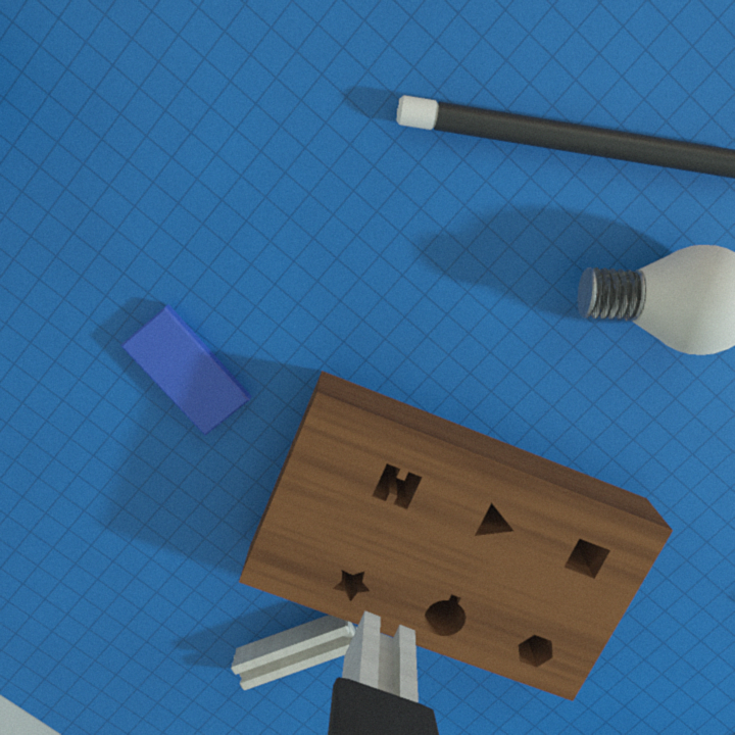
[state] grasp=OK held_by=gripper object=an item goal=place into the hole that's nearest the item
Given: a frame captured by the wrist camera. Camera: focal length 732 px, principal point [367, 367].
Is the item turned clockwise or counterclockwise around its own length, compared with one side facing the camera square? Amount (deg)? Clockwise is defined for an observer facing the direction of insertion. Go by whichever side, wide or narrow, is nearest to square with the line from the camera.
Clockwise, 20.7°

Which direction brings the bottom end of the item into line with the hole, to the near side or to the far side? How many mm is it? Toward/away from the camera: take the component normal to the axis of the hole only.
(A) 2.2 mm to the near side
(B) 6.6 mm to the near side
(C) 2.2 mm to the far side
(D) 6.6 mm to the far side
D

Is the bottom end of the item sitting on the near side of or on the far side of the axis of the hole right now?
Near side

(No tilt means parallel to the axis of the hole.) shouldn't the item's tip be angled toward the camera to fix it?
yes

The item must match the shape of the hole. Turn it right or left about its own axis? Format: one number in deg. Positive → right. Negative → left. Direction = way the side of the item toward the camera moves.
0.0

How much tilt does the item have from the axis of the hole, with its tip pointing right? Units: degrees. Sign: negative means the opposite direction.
1.9

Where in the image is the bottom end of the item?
[379, 640]

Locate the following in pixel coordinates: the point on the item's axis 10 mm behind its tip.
[378, 676]

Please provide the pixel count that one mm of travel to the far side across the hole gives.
3.3

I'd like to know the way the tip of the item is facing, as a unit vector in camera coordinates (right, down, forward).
[0.04, -0.21, 0.98]

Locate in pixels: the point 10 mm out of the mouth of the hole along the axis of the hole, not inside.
[398, 502]

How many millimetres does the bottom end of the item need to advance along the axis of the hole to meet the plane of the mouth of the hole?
76.7 mm

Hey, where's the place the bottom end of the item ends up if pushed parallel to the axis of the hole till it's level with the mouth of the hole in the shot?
[375, 466]

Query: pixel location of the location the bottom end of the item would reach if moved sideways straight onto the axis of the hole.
[412, 670]
